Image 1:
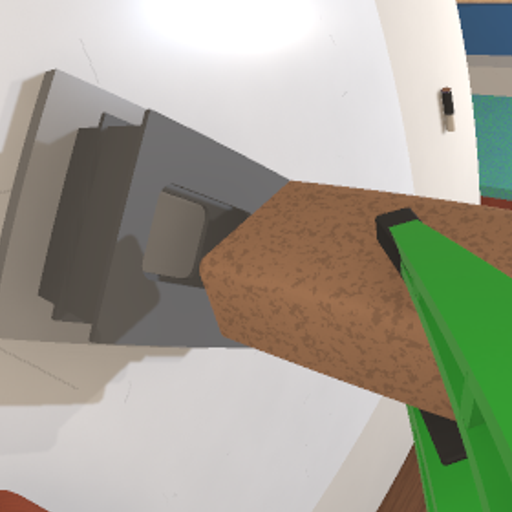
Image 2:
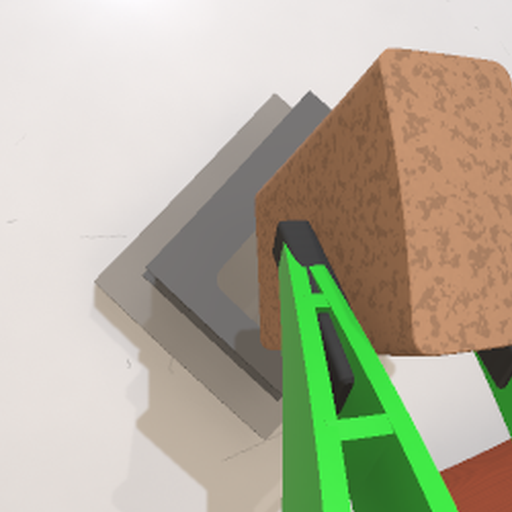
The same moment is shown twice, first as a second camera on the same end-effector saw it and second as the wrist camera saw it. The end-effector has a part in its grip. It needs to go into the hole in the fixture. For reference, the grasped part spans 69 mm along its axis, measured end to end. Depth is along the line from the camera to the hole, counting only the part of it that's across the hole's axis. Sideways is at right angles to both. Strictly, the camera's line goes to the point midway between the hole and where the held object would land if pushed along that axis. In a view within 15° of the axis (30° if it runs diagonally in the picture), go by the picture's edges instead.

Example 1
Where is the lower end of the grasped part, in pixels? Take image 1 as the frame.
[261, 255]

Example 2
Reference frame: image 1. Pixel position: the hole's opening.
[204, 243]

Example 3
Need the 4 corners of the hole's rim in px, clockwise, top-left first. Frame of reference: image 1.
[162, 179], [256, 215], [237, 294], [138, 278]

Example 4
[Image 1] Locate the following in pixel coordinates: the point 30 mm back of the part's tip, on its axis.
[376, 282]

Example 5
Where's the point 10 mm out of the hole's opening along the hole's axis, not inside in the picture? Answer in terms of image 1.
[230, 249]

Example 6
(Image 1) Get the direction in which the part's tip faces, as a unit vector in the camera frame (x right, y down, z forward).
[-0.68, -0.18, 0.71]

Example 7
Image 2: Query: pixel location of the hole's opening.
[290, 257]

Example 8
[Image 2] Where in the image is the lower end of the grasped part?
[302, 267]

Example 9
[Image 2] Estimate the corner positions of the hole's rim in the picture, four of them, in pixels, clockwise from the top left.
[300, 177], [362, 236], [276, 342], [210, 280]

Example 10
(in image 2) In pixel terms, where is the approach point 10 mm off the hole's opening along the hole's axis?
[301, 252]

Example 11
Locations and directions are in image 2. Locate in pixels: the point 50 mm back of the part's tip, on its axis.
[406, 223]

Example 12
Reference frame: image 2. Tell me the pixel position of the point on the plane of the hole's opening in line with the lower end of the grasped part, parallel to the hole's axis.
[272, 279]

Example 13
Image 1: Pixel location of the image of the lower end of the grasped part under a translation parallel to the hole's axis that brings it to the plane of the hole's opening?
[183, 238]

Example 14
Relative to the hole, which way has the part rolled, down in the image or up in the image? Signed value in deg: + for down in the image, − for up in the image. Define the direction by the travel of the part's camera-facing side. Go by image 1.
+44

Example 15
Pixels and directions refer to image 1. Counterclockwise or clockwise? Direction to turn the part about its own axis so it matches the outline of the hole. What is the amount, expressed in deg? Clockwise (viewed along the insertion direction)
clockwise, 44 degrees

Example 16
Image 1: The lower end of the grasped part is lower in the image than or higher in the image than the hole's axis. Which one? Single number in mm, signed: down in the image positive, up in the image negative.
-0.2

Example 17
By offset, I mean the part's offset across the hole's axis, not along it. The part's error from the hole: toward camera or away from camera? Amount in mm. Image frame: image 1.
Toward camera, 8.5 mm.

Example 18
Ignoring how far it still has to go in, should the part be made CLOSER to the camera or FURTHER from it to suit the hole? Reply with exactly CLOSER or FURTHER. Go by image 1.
FURTHER

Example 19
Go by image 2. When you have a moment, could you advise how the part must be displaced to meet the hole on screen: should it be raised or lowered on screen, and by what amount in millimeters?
Raised, 3.6 mm

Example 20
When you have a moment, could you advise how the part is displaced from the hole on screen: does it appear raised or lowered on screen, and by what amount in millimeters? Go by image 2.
Lowered, 3.6 mm
